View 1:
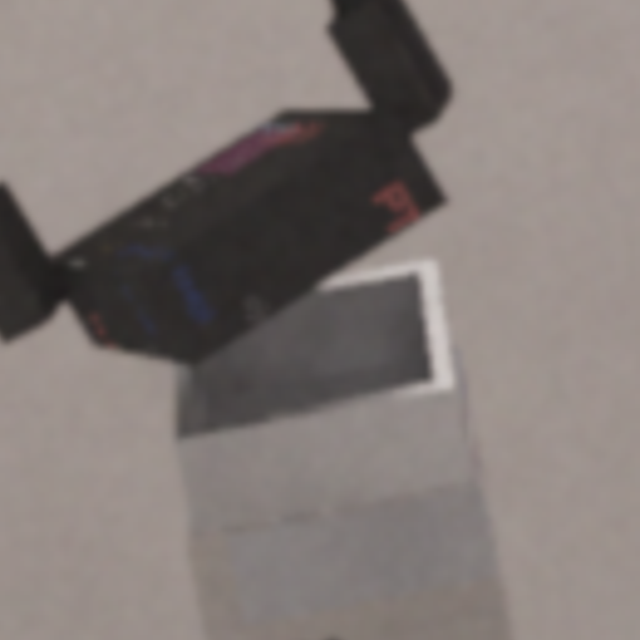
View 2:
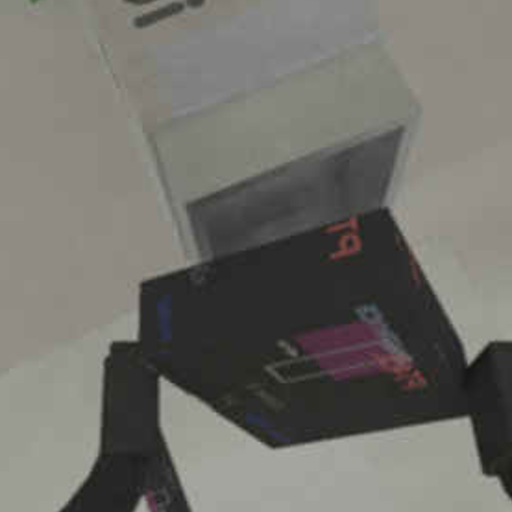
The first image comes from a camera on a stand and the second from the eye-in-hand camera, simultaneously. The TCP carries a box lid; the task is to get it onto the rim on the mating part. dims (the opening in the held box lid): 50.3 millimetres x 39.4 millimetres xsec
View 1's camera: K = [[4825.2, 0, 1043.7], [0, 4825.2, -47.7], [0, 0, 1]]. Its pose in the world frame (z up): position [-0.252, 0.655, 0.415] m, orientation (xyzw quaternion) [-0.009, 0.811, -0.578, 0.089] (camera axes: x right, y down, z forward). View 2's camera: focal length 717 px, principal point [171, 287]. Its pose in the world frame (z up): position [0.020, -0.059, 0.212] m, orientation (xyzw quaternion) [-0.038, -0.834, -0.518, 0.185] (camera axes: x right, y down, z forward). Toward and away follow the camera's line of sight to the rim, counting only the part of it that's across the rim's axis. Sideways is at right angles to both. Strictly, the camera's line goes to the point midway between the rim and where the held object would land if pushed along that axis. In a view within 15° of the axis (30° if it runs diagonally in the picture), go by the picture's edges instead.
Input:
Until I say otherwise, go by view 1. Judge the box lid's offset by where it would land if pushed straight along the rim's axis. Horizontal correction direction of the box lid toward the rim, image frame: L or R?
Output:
R
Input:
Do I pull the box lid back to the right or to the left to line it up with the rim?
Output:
right
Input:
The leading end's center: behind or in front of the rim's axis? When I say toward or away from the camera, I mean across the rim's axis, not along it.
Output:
In front
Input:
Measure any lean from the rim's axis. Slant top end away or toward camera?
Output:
toward
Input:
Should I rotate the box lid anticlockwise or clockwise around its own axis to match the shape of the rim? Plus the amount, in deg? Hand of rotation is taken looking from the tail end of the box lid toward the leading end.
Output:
Clockwise, 21°
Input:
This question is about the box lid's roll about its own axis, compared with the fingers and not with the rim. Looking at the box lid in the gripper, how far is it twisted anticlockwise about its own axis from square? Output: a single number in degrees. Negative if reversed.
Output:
30
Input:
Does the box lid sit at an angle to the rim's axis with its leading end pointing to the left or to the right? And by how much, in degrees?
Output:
Right, 19°
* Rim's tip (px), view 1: [309, 346]
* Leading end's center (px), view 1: [268, 277]
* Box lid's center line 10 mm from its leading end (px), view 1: [231, 216]
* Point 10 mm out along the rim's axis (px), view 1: [296, 282]
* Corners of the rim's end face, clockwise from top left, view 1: [173, 309], [435, 259], [453, 386], [173, 440]
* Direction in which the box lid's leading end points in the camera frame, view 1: [0.47, 0.86, 0.20]
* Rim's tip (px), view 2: [300, 228]
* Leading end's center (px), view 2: [314, 314]
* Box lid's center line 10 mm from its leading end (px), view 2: [320, 365]
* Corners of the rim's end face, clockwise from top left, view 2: [184, 203], [423, 107], [381, 246], [213, 313]
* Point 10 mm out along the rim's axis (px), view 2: [324, 275]
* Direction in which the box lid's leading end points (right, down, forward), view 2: [0.00, -0.86, 0.50]
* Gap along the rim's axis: 14 mm
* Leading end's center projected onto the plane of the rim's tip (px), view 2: [282, 251]
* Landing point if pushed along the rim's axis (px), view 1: [286, 369]
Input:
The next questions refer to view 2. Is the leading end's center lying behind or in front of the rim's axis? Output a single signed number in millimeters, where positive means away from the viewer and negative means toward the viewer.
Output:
6
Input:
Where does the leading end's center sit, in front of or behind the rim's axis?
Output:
Behind
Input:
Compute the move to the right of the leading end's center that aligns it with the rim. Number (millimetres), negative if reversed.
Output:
5
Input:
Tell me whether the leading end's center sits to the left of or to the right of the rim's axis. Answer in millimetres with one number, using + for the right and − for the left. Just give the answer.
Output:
-5
